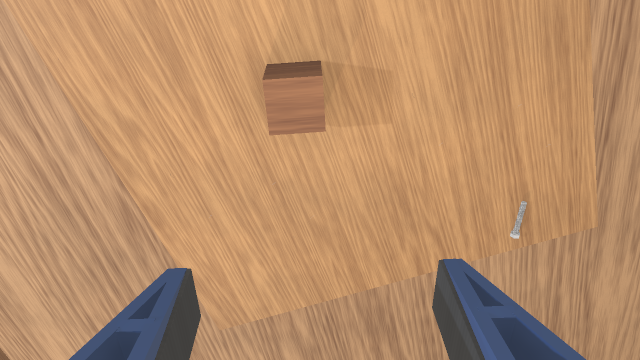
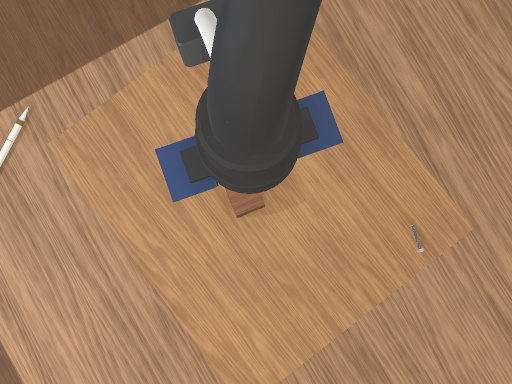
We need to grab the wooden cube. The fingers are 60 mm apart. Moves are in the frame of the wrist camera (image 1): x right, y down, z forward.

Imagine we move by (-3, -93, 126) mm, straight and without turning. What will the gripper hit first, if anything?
Nothing

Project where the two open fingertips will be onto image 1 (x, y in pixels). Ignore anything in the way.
(256, 59) and (368, 56)

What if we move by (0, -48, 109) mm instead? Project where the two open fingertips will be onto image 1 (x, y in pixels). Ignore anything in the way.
(258, 139) and (378, 136)

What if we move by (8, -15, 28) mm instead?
(248, 222) and (437, 216)
